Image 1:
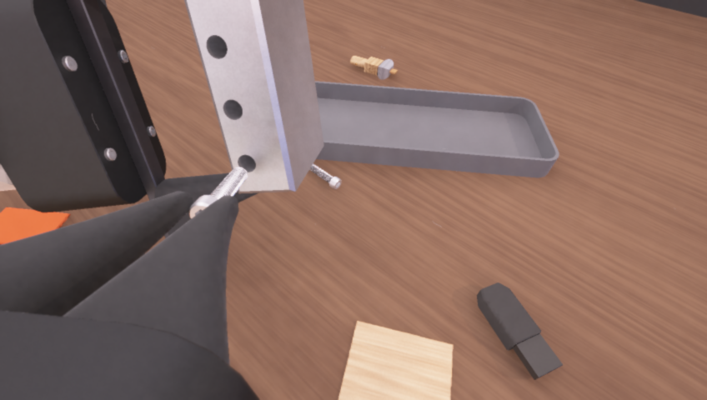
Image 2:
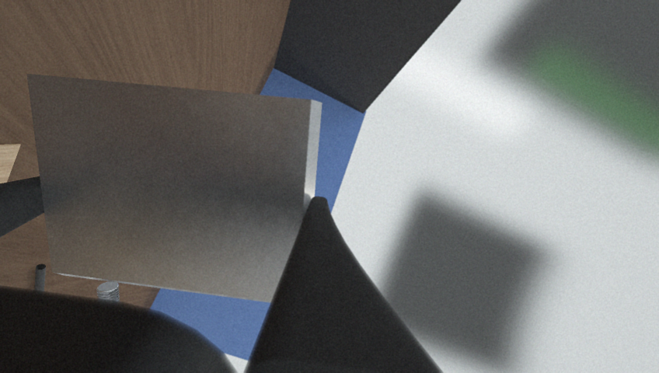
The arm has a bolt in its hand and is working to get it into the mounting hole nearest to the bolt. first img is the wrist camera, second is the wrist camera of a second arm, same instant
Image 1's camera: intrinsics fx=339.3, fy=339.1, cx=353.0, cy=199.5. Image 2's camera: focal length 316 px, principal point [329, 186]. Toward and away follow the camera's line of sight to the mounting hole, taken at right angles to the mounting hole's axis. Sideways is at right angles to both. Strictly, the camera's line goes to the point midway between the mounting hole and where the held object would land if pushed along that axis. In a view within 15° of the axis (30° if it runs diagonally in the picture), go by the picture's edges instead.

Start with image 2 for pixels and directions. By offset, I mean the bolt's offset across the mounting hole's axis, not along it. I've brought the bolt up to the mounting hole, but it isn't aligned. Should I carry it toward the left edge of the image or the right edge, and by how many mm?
The right edge, 2.0 mm
